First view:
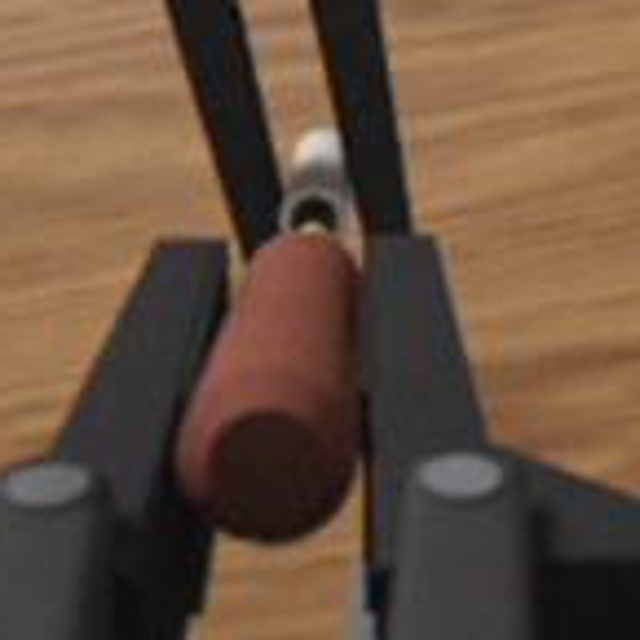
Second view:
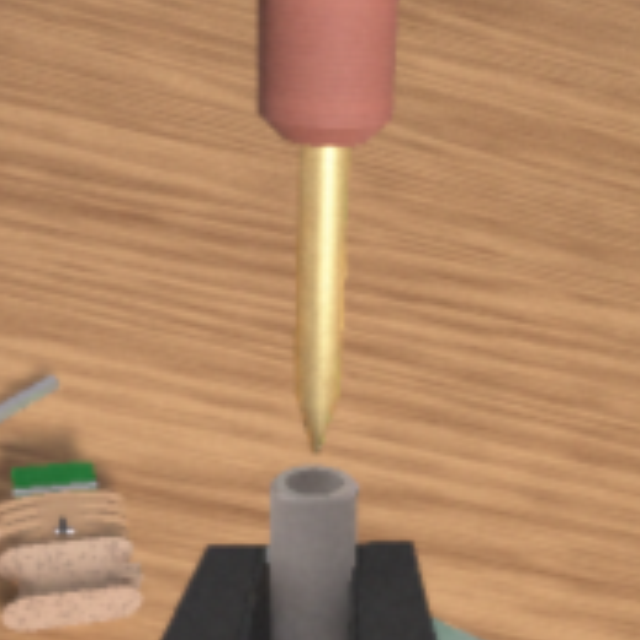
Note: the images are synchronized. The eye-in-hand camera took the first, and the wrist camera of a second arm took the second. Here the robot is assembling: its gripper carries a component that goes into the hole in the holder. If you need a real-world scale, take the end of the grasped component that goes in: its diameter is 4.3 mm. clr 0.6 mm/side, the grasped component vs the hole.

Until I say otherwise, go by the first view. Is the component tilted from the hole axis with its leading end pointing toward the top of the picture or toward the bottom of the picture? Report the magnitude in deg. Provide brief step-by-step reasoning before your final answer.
Leading end at [315, 233]
50 mm back along its center line: [294, 335]
If it were straight, that would be at [300, 345]
The difference has a component of 9.4 px toward the top of the picture
At about 11.98 px/mm, that's 9.4 / 11.98 = 0.8 mm
Its back end leans asin(0.8 / 50) = 1° that way, so its leading end points toward the bottom of the picture
Final answer: down, 1°
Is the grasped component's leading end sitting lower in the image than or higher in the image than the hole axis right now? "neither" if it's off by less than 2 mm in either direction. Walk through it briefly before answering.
Leading end at [315, 233], hole at [314, 220]
Gap along the axis ≈ 2.5 mm
Pushed straight in, it lands at [316, 229]
Its miss has a component of 9.4 px toward the bottom of the picture
Scale that way ≈ 8.64 px/mm
Offset = 9.4 / 8.64 = 1.1 mm
Final answer: neither
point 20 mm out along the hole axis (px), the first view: [308, 254]
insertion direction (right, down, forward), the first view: [-0.04, -0.12, 0.99]
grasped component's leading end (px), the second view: [315, 453]
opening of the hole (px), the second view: [314, 482]
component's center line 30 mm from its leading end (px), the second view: [324, 134]
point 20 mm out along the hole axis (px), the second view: [319, 278]
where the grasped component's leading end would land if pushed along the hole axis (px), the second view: [314, 477]
